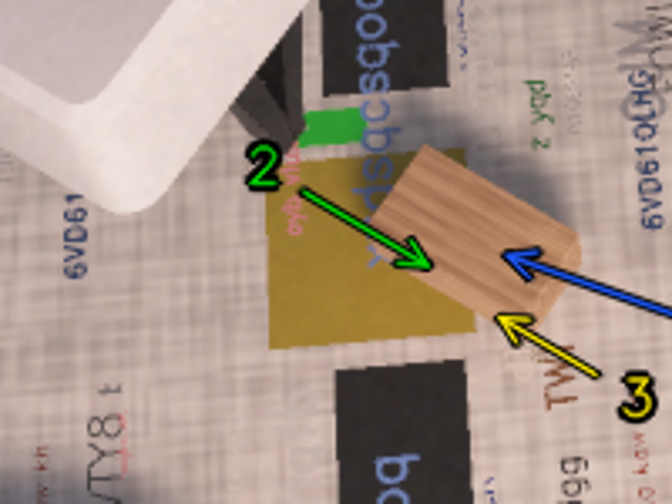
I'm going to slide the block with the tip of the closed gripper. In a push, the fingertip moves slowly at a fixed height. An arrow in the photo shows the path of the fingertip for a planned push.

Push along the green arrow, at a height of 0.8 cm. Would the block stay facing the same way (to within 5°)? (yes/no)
no
